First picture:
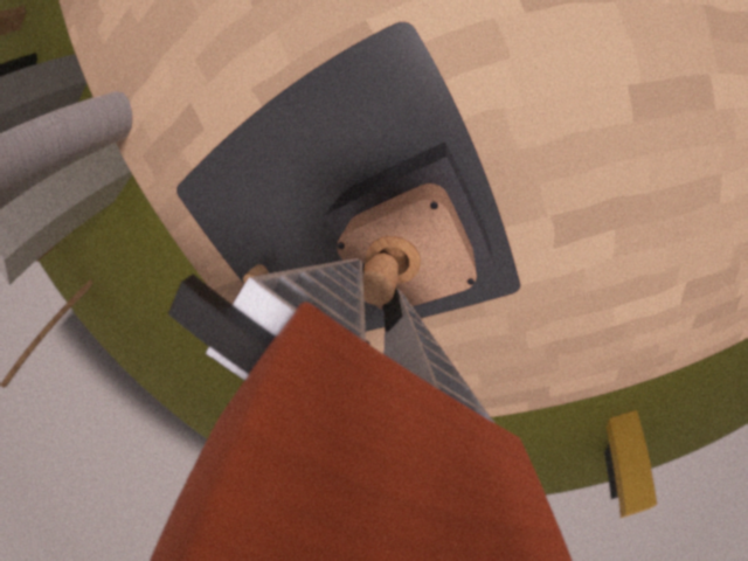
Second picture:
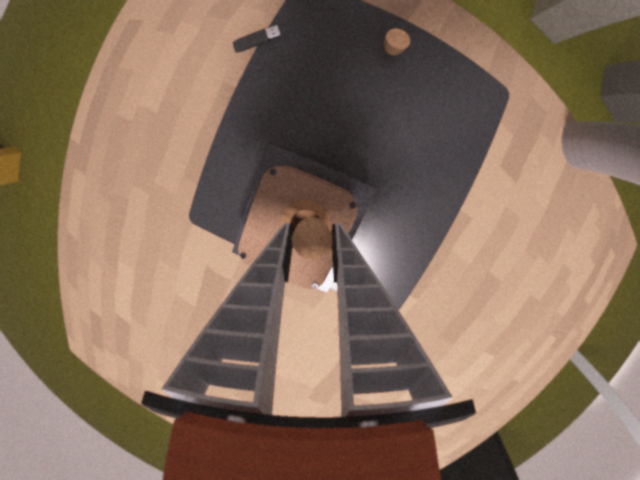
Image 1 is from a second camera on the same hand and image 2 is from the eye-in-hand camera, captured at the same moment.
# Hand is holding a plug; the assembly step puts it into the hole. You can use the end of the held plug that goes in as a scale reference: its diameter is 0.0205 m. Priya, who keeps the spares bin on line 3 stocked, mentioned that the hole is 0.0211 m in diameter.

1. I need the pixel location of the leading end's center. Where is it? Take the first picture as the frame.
(384, 265)
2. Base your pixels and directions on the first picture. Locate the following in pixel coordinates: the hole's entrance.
(392, 261)
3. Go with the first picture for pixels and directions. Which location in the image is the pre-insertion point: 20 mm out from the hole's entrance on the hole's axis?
(387, 281)
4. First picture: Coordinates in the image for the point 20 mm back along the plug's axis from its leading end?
(374, 286)
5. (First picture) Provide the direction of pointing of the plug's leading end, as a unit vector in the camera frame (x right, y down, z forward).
[0.28, -0.57, 0.77]
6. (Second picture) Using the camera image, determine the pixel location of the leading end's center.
(311, 230)
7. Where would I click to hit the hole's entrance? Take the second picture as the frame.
(305, 225)
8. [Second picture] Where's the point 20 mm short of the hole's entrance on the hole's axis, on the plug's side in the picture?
(302, 234)
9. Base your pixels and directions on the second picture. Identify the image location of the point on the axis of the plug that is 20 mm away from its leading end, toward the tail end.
(312, 239)
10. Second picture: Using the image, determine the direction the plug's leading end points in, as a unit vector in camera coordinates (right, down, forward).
[-0.04, -0.28, 0.96]
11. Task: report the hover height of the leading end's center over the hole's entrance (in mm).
9.6 mm
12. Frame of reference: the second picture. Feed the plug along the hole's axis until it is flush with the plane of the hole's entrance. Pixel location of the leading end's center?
(312, 226)
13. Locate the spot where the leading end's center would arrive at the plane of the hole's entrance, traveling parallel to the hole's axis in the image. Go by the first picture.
(386, 256)
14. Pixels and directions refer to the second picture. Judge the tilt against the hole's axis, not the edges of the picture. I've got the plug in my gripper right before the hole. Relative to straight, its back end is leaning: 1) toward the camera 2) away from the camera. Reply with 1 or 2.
1
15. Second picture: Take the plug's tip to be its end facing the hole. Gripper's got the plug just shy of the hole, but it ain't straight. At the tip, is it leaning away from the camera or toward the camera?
Away
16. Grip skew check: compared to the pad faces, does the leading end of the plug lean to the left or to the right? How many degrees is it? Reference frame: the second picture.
Left, 3°
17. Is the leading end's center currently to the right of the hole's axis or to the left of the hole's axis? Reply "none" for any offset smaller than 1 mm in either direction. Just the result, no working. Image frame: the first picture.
Left
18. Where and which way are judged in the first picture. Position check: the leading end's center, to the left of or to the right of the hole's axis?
Left
